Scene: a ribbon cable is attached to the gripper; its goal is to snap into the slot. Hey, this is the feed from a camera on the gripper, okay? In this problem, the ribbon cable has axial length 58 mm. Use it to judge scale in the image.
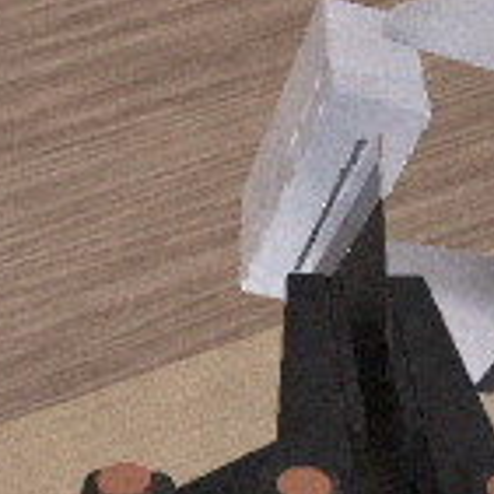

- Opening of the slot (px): (326, 211)
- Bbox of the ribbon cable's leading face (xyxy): [312, 137, 379, 249]
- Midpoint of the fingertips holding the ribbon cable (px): (351, 319)
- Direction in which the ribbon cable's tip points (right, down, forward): [0.06, -0.86, 0.50]
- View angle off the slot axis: 43°
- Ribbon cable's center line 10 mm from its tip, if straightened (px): (348, 249)
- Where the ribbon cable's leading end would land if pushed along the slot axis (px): (341, 178)

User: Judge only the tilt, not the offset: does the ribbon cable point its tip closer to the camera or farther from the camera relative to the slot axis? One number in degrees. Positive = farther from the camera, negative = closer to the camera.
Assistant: -10

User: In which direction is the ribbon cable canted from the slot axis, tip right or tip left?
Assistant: Right

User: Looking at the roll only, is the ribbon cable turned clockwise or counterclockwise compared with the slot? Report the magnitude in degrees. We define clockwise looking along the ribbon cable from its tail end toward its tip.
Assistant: 2° counterclockwise

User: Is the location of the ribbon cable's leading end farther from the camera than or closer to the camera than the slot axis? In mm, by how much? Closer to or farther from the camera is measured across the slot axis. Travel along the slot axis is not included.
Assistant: 6.0 mm closer

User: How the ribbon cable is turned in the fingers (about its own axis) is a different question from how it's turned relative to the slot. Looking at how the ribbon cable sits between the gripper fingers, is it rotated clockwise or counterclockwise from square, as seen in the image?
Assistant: Clockwise

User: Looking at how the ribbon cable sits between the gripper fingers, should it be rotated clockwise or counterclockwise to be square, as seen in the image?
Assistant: Counterclockwise
